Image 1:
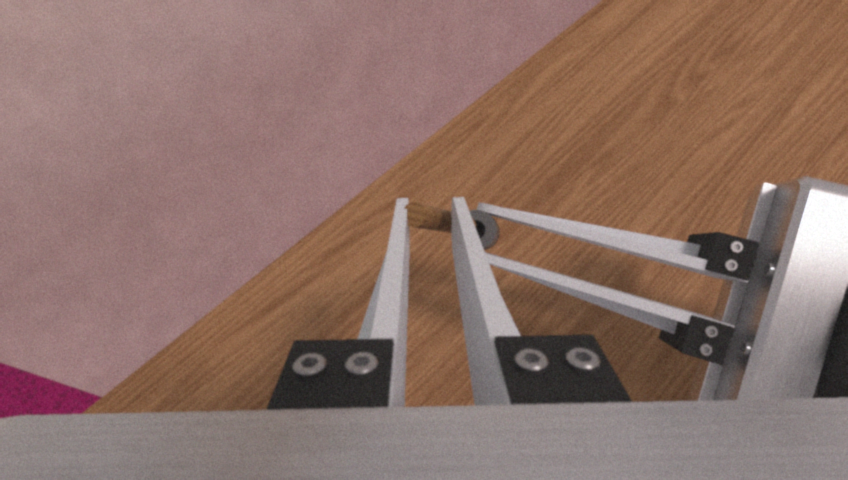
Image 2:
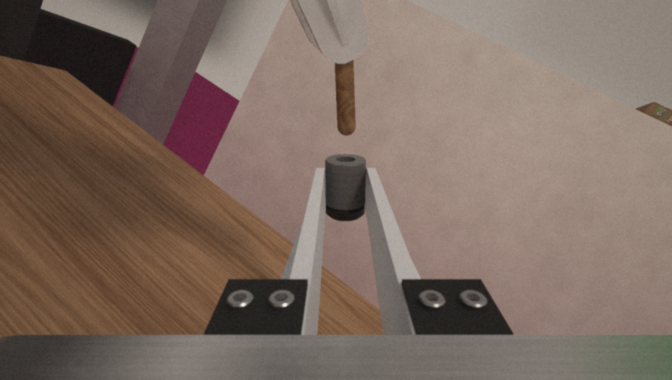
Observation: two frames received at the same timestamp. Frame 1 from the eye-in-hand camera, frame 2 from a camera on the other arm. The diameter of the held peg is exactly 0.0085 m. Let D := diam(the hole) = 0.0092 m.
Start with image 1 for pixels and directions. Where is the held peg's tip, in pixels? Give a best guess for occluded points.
(468, 226)

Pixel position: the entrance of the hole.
(475, 229)

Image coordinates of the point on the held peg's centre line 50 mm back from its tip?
(428, 217)

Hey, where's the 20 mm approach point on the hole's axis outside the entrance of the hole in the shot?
(470, 227)

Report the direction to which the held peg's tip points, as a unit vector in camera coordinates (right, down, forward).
[0.37, 0.04, 0.93]

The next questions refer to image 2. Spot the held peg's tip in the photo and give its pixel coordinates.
(346, 135)

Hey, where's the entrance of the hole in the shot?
(345, 159)

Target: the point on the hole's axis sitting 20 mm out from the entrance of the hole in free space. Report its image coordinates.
(345, 116)

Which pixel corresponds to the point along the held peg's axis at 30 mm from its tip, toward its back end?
(344, 68)

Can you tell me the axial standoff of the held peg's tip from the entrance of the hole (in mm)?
11 mm

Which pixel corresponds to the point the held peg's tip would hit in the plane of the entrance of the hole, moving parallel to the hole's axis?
(346, 157)

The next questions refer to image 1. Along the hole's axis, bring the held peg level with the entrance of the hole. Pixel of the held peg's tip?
(471, 227)

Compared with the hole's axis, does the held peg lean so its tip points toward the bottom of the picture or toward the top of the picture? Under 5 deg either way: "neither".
neither

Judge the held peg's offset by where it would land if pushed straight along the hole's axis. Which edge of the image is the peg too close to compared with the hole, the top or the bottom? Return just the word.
top

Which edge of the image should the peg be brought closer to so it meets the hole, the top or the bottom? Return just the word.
bottom

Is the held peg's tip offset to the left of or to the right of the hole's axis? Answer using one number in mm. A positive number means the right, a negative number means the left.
-2

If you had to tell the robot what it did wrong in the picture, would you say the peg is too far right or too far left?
I'd say it's too far left.

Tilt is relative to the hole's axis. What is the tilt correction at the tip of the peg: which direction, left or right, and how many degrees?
Left, 10°

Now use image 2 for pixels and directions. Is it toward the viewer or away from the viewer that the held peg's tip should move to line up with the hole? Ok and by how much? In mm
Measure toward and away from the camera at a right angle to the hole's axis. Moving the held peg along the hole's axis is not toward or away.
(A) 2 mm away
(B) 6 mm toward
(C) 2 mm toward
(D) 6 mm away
C

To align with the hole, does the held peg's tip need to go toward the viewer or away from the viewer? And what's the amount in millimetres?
toward, 2 mm
